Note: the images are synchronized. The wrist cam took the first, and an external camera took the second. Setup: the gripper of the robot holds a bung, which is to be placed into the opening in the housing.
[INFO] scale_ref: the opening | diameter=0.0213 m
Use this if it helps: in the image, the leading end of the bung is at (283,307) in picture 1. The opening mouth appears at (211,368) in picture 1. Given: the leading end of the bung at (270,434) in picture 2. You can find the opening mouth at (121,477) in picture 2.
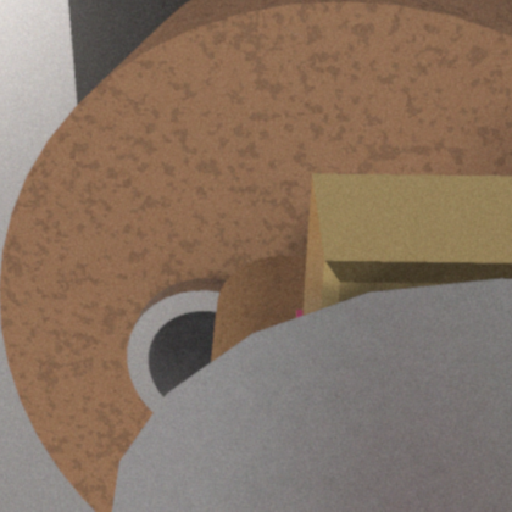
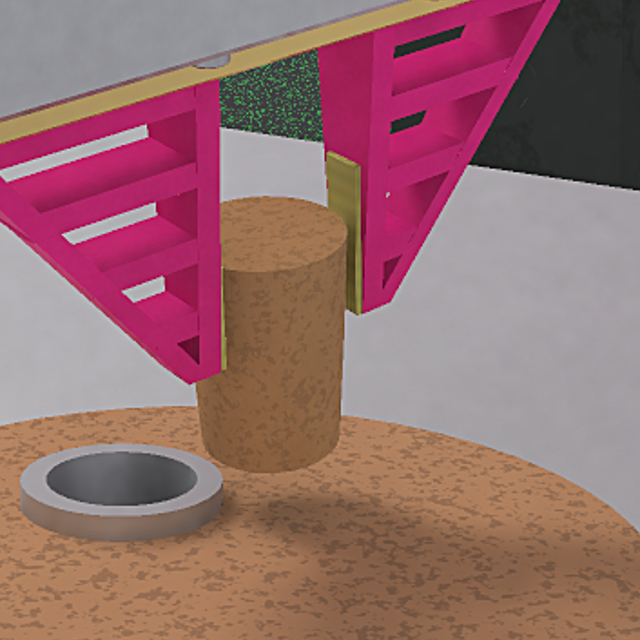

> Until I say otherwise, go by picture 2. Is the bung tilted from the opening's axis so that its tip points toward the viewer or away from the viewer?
Away

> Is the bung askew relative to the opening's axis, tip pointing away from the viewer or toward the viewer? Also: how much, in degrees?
Away, 13.6°

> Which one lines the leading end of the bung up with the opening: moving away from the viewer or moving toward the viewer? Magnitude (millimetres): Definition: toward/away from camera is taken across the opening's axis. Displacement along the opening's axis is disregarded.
Toward, 0.4 mm

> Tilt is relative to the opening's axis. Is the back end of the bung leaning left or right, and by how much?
Left, 3.8°

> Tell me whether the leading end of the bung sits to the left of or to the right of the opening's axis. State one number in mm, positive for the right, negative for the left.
+20.8

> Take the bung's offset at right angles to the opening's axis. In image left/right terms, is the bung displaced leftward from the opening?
No
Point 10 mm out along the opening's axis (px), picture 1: (199,410)
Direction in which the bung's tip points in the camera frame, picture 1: [0.02, -0.46, 0.89]
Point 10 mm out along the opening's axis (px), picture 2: (122,410)
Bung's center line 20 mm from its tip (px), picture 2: (265,309)
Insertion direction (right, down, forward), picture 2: [-0.02, 0.97, 0.24]
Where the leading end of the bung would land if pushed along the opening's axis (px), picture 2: (269,478)
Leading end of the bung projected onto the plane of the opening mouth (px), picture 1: (287,282)
